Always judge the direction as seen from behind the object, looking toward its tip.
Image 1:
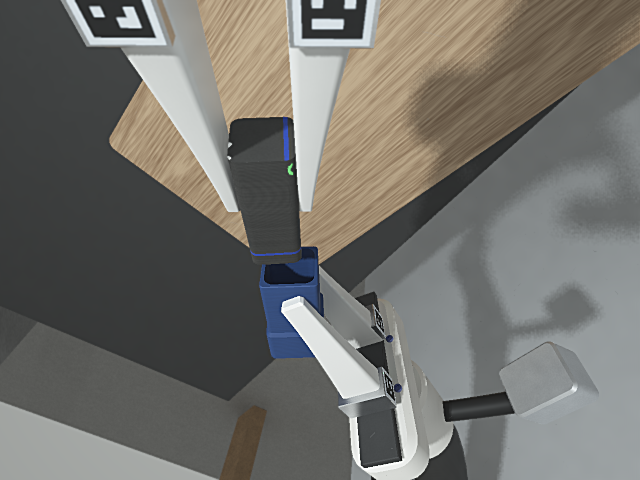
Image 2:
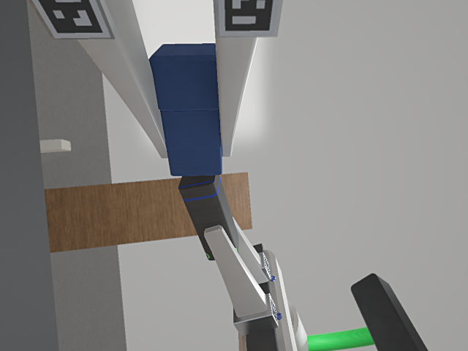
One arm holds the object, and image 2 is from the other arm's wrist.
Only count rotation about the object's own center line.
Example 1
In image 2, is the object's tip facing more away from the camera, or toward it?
Toward

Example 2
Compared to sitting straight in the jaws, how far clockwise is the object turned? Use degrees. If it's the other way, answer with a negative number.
-3.4
